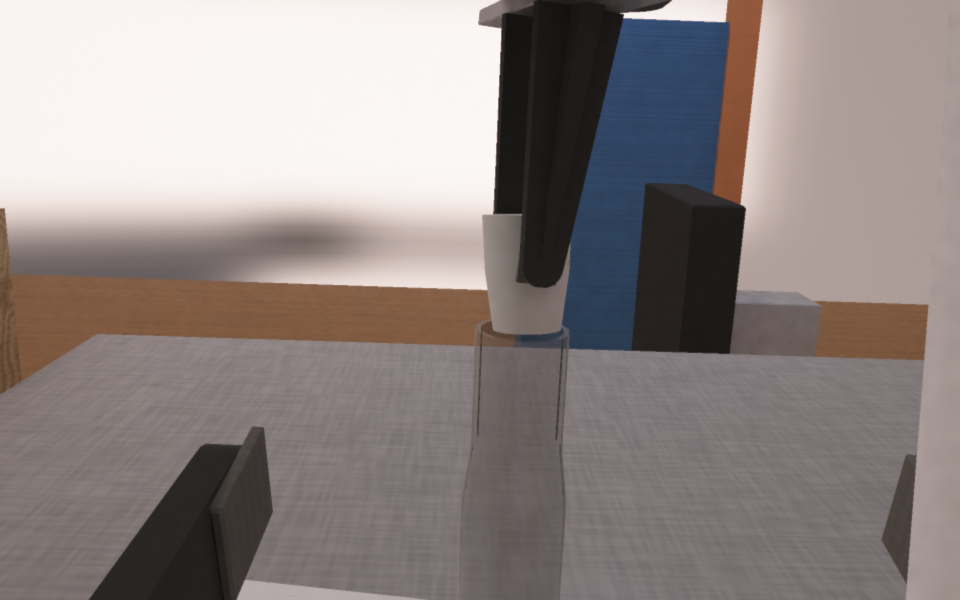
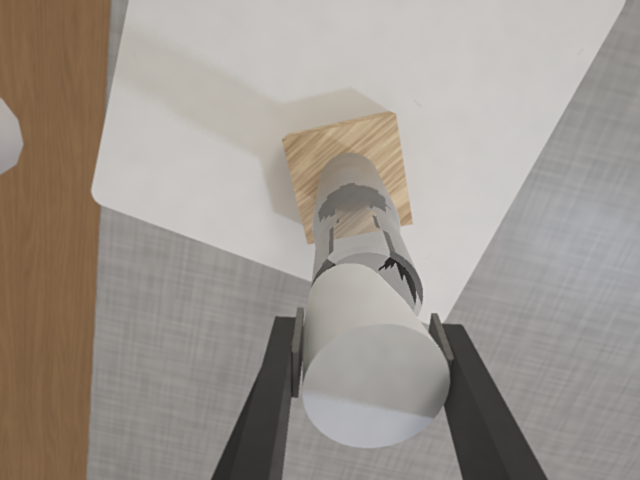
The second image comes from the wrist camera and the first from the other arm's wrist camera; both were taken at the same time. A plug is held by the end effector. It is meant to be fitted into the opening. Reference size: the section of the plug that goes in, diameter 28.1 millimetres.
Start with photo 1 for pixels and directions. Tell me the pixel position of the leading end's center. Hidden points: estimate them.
x=526, y=329
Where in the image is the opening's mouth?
x=522, y=329
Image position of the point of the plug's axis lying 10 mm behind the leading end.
x=526, y=299
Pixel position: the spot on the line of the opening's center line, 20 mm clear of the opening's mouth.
x=525, y=272
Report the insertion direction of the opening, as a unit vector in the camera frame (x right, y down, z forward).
[-0.04, 0.97, 0.23]
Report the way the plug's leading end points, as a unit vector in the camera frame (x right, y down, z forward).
[0.01, 0.99, 0.12]
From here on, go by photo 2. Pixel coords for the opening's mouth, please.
x=366, y=298
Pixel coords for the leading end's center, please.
x=348, y=300
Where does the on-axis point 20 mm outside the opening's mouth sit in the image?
x=372, y=337
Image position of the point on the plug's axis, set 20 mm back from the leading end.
x=360, y=338
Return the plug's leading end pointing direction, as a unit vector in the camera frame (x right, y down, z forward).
[-0.08, -0.32, 0.94]
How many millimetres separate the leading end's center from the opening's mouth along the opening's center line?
2 mm
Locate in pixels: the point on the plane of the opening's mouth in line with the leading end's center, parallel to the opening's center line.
x=348, y=297
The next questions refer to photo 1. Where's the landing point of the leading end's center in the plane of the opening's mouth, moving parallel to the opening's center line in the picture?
x=526, y=333
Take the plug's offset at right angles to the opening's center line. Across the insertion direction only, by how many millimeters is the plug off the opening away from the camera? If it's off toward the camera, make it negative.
-5 mm
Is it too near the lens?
Yes
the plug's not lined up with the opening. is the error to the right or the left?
to the right
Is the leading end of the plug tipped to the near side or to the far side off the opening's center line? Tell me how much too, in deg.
Near side, 6°
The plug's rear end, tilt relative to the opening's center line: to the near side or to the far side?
Far side
